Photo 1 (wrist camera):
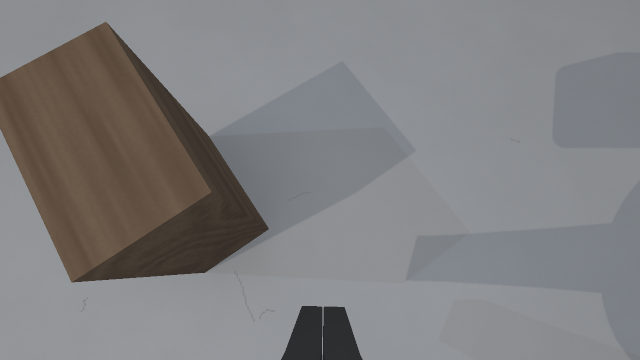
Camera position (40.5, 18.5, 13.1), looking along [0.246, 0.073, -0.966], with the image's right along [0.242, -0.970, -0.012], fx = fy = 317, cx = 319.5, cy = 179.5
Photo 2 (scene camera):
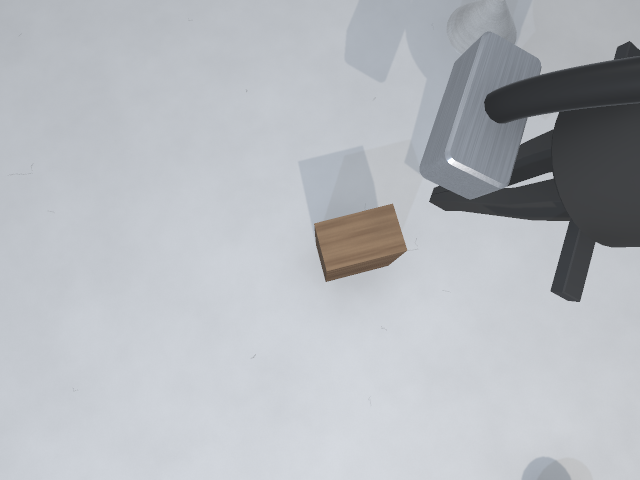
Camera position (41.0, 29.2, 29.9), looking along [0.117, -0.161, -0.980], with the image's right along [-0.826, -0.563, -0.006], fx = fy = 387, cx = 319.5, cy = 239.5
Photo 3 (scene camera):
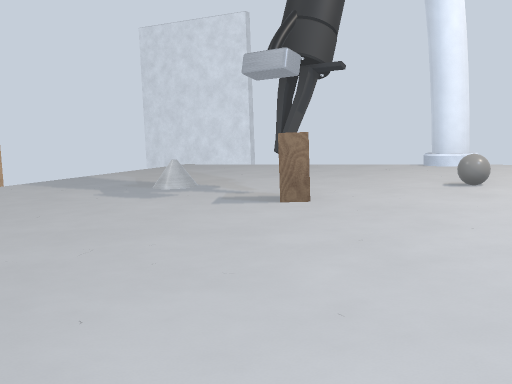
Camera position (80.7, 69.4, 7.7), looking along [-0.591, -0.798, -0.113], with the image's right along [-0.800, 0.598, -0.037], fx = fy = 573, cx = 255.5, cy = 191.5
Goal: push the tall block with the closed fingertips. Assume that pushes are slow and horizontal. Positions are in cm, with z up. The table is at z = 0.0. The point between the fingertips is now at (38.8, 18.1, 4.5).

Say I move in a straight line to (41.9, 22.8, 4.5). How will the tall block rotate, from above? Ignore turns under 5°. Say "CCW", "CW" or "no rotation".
CCW

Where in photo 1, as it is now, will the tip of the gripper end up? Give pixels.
(187, 176)
